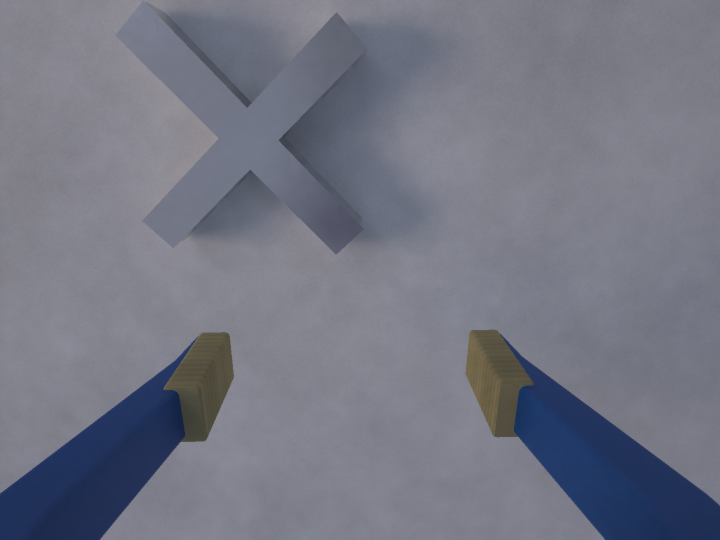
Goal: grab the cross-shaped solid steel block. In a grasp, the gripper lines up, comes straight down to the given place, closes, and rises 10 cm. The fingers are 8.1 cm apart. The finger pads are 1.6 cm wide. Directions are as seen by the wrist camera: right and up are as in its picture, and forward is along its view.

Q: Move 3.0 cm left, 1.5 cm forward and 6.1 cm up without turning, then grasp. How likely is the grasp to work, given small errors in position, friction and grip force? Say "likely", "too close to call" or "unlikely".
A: too close to call

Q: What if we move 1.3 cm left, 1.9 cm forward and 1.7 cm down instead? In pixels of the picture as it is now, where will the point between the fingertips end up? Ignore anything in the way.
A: [318, 390]

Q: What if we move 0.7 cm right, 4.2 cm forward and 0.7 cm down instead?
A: [367, 351]
